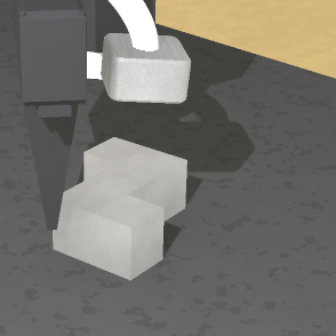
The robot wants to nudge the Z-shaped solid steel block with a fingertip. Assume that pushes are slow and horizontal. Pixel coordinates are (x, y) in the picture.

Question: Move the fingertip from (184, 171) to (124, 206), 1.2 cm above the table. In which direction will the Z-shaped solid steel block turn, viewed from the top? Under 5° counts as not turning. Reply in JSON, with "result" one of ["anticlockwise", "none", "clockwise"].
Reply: {"result": "none"}
